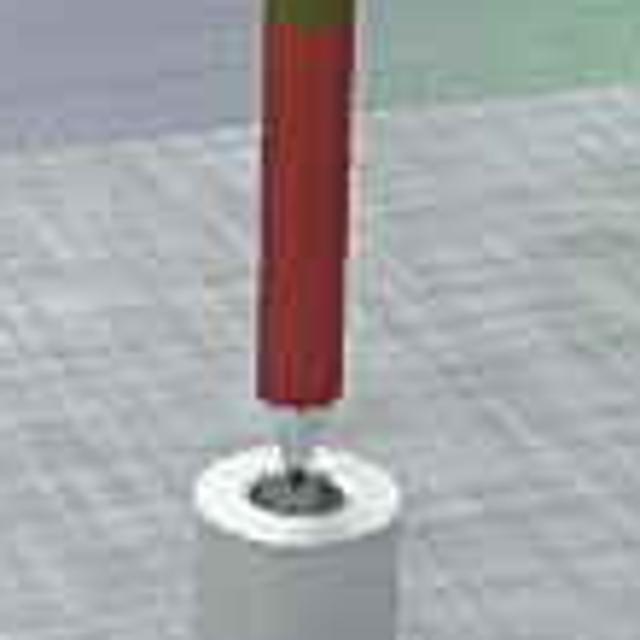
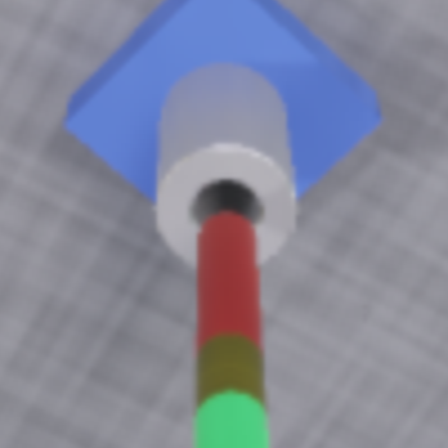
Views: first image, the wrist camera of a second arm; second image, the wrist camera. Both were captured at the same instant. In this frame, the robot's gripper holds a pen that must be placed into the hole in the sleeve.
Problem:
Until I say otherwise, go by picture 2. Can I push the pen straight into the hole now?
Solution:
Yes. It's lined up and straight, so slide it straight in.
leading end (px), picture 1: (296, 489)
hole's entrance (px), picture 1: (297, 491)
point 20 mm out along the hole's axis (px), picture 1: (305, 273)
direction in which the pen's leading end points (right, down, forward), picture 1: [-0.01, 0.88, 0.48]
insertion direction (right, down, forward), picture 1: [-0.02, 0.88, 0.48]
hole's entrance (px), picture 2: (226, 211)
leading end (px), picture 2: (226, 211)
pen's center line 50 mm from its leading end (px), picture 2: (230, 400)
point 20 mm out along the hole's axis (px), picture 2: (228, 279)
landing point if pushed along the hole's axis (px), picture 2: (226, 210)
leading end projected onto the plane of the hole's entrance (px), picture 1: (296, 490)
